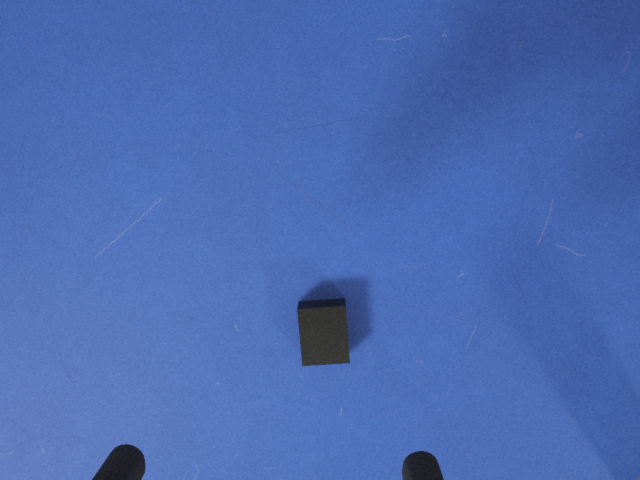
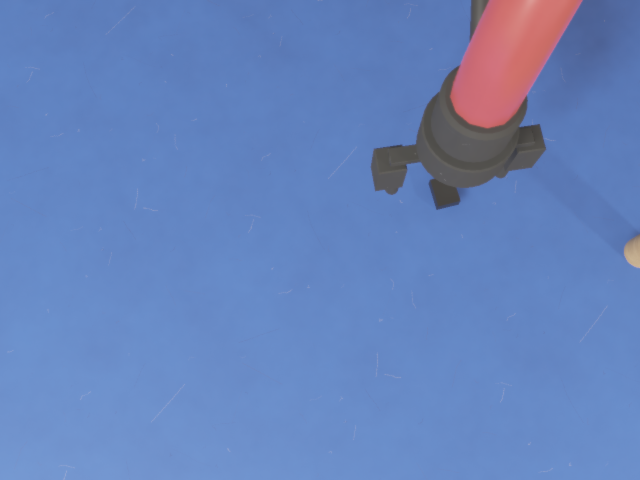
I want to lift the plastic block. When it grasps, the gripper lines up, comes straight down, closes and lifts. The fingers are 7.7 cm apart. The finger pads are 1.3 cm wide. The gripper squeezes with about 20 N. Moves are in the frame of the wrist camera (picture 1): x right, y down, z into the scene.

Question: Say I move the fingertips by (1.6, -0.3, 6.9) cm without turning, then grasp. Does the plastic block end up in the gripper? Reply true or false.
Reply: false
